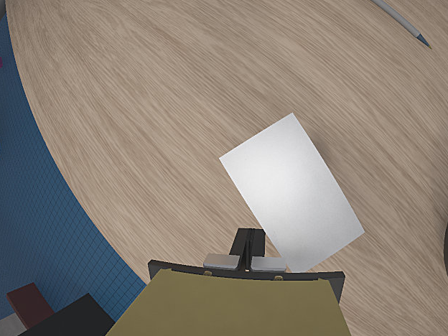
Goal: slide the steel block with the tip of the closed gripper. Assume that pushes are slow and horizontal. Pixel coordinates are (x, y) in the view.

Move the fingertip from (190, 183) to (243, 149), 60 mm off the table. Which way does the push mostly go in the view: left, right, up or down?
right

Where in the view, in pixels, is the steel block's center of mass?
(289, 192)

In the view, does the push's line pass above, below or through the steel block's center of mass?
Above it

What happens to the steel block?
It slides, and turns clockwise by about 20° (seen from above).
